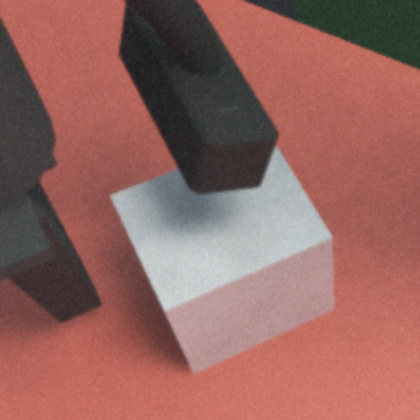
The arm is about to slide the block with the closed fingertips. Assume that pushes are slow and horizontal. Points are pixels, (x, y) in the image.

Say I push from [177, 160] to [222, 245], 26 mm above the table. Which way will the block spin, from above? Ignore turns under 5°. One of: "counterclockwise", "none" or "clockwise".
none
